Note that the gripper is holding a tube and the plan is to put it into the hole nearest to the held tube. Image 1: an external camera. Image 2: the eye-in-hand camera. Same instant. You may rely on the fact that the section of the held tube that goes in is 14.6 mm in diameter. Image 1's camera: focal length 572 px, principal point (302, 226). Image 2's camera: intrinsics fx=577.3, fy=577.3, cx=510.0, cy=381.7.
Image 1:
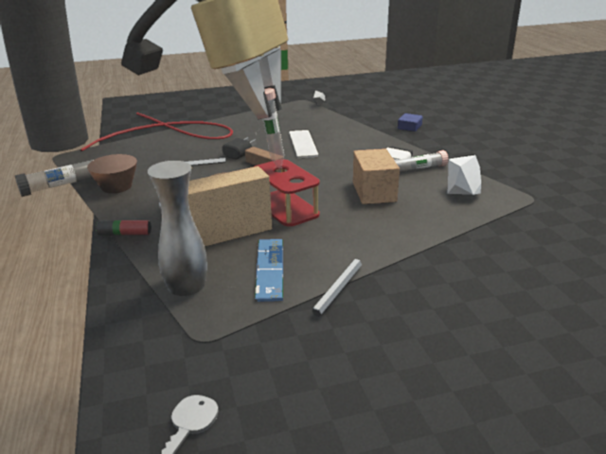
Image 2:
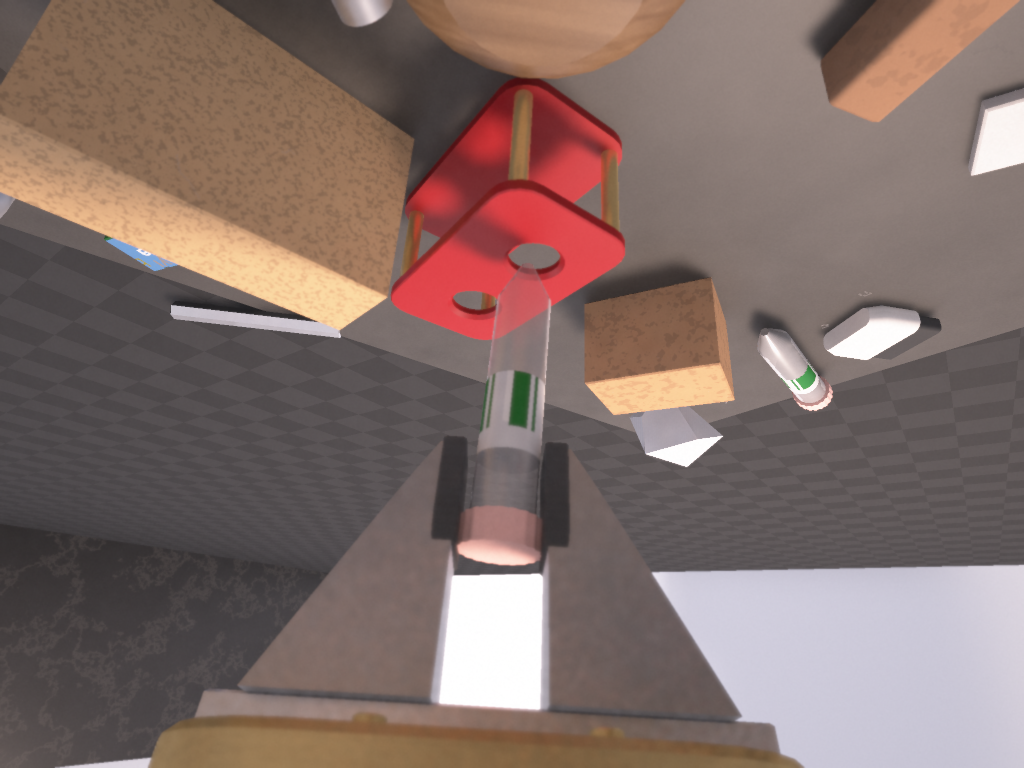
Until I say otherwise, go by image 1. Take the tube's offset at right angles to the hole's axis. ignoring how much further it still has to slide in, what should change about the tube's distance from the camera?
make it farther
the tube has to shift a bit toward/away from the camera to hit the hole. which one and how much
away, 1 mm
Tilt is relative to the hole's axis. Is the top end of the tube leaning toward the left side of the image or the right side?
Left side
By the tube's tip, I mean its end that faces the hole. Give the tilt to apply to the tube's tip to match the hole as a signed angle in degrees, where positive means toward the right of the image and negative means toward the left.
-8°
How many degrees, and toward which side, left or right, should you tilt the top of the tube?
8 degrees, right
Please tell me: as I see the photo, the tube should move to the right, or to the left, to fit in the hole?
To the right
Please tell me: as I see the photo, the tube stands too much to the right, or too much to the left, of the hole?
Too much to the left
